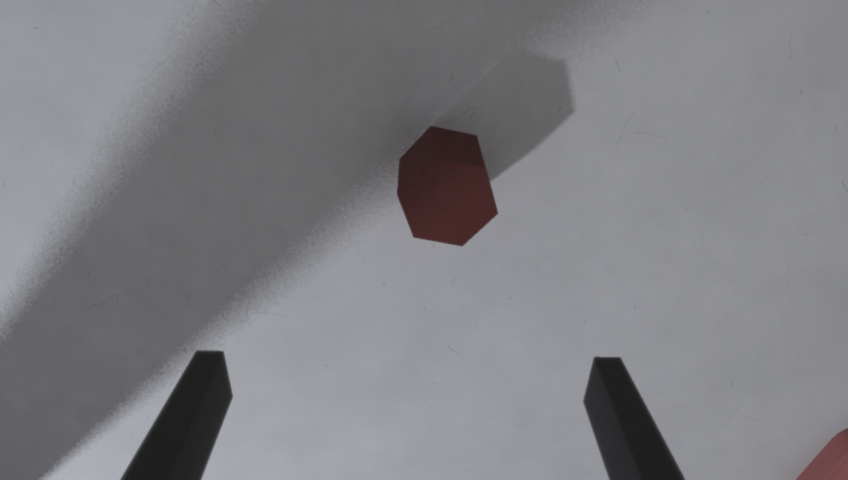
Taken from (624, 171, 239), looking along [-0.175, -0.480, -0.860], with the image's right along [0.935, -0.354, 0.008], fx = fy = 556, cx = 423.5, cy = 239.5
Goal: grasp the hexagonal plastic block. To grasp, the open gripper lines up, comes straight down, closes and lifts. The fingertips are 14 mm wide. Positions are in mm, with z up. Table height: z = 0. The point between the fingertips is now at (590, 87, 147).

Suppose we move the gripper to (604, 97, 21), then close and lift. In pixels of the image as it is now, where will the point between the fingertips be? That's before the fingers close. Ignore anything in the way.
(438, 127)

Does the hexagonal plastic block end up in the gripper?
No.

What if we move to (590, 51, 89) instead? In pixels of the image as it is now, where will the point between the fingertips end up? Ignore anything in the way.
(449, 327)

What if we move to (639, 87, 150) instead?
(634, 325)
